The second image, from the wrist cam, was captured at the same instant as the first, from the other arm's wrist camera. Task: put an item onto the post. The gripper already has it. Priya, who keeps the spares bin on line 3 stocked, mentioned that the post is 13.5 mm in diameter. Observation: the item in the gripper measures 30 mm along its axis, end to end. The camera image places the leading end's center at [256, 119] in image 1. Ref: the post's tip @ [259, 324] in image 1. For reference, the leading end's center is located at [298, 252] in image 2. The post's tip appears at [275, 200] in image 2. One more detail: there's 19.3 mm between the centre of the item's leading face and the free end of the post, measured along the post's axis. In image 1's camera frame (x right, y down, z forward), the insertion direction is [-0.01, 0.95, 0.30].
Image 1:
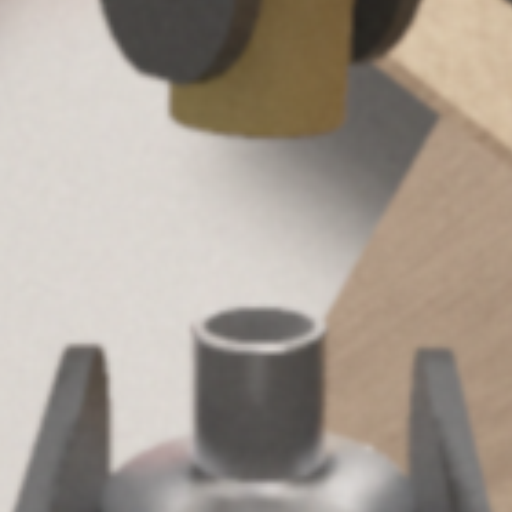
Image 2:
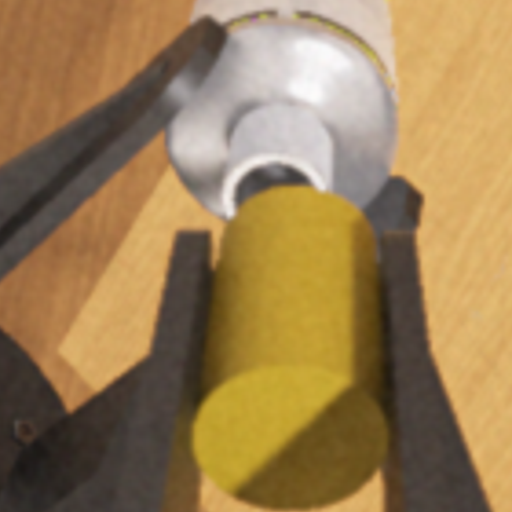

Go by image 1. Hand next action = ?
Tilt the item's rear end 2 degrees left, pivoting on its leading end. Shift the item 6 mm to the near side. Then guide it straight on.
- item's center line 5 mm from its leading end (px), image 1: [258, 68]
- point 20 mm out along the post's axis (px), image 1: [260, 123]
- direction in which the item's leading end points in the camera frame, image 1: [-0.05, 0.94, 0.33]
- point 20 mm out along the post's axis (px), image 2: [267, 289]
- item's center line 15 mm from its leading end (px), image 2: [294, 337]
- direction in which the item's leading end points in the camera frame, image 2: [-0.03, -0.48, 0.87]
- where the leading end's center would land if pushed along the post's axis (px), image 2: [303, 169]
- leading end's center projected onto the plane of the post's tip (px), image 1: [255, 306]

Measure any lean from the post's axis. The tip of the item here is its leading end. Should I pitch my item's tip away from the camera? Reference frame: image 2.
Yes.

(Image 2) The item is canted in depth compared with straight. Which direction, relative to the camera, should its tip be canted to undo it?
Away from the camera

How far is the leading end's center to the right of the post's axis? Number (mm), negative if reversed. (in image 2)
3

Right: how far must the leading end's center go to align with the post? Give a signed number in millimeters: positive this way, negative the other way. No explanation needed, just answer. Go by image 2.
-3
